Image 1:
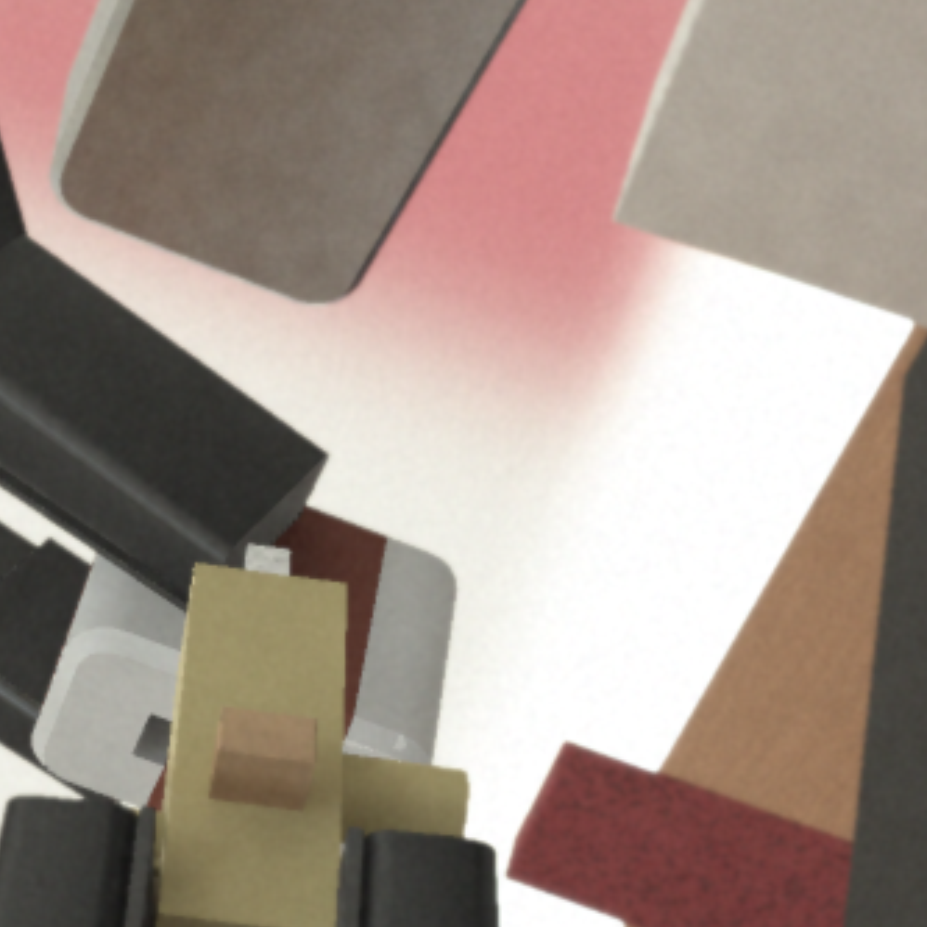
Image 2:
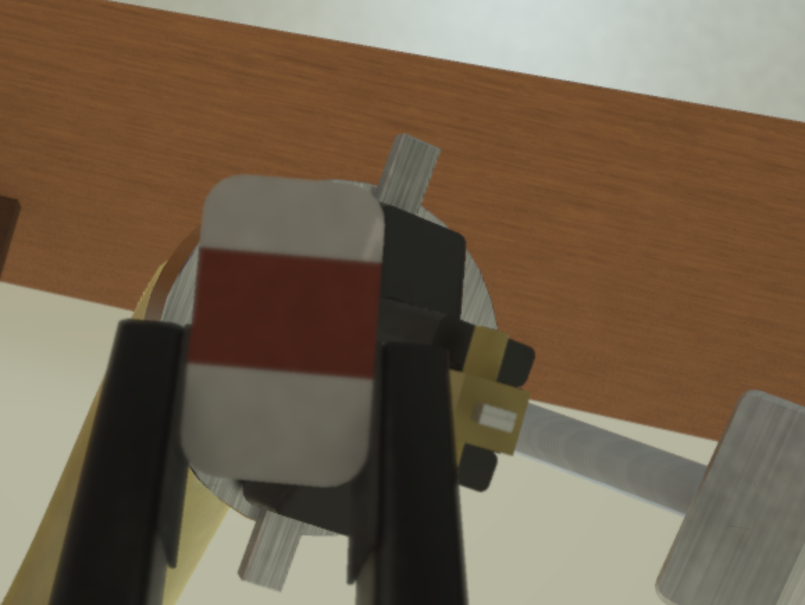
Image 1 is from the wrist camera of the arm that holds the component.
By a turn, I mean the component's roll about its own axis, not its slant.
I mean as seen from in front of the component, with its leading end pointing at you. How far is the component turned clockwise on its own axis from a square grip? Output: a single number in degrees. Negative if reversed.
-4
